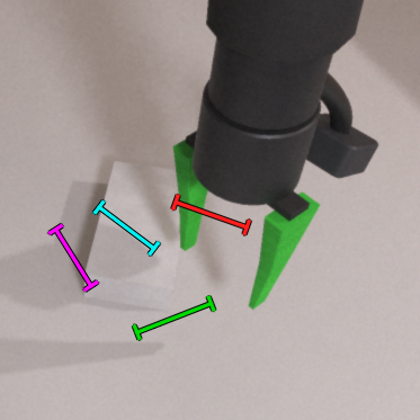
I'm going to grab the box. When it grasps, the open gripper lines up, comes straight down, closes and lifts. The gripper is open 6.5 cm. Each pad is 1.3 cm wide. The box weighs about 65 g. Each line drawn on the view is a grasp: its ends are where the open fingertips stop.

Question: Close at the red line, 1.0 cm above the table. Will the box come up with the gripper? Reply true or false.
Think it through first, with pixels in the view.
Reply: Open fingertips: [175, 202] and [246, 227]
Way in: a finger hits the box at [172, 189].
Answer: false
